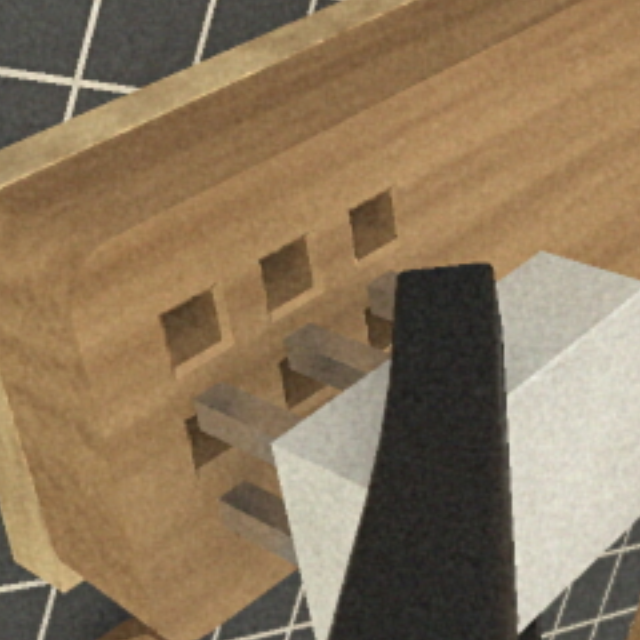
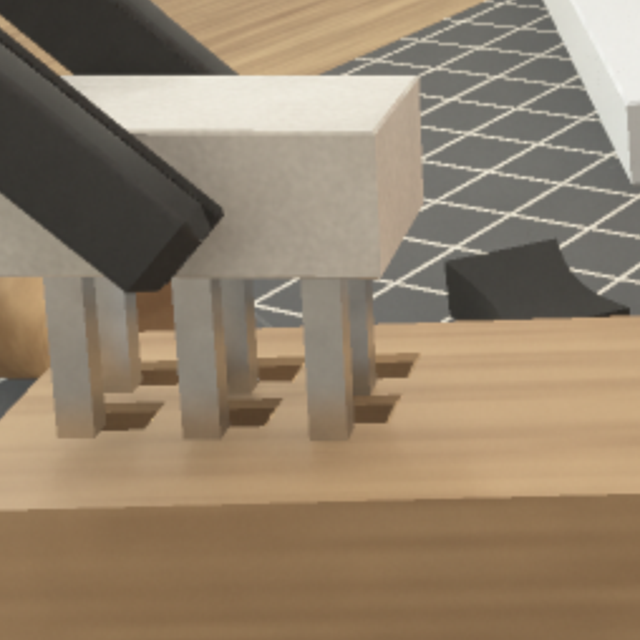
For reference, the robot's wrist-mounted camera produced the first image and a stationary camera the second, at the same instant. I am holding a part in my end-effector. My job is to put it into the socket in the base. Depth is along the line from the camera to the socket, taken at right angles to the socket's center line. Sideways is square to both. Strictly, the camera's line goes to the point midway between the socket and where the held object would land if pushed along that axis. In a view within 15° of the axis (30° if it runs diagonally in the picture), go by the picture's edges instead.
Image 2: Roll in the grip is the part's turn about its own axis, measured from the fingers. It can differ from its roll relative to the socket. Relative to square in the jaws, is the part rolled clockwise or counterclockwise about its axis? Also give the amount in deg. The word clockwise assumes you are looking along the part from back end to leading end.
0°
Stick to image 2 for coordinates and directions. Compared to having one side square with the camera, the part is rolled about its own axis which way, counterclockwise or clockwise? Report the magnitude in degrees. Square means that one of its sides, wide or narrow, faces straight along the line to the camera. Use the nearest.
15° clockwise
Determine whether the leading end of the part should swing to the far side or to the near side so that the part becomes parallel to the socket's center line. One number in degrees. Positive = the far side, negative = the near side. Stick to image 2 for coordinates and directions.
0
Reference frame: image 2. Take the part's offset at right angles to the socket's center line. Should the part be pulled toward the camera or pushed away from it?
pushed
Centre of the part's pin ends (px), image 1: [309, 394]
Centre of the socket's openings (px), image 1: [301, 326]
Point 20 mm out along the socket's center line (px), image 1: [442, 392]
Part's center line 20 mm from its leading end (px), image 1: [454, 456]
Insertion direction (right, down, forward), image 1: [-0.72, -0.26, 0.64]
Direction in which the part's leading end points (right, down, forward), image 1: [-0.75, -0.23, 0.62]
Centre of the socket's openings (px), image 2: [253, 390]
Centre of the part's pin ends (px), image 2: [222, 409]
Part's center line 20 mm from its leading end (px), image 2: [209, 211]
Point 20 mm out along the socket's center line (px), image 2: [231, 200]
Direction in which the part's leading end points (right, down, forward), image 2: [0.01, 0.96, 0.26]
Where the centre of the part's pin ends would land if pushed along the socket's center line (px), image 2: [223, 418]
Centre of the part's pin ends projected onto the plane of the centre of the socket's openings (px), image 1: [304, 391]
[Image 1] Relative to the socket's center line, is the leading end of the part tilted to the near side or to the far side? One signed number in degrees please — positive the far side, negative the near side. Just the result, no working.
-1
